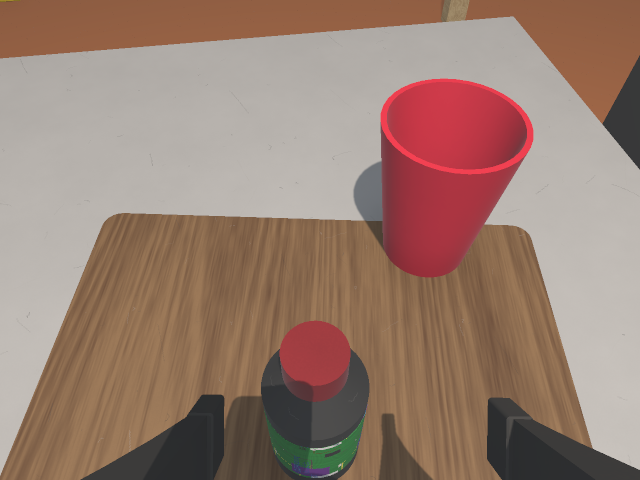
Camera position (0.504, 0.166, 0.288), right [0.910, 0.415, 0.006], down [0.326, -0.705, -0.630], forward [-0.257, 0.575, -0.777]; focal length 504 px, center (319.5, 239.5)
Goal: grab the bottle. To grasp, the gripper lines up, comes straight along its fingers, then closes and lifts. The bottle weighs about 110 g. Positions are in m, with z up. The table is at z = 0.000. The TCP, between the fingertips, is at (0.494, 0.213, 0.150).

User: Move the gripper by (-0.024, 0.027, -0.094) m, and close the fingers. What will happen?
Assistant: It's held firmly, and lifts cleanly.

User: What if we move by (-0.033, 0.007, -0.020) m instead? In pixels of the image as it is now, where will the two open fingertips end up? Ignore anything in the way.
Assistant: (157, 383) and (375, 386)

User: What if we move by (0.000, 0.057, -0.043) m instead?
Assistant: (313, 332) and (490, 334)

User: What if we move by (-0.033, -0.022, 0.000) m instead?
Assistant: (71, 450) and (342, 453)

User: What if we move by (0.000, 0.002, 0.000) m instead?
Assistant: (228, 418) and (488, 421)

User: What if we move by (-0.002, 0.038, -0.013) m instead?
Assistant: (283, 333) and (495, 335)

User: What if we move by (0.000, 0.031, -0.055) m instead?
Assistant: (285, 401) and (467, 403)
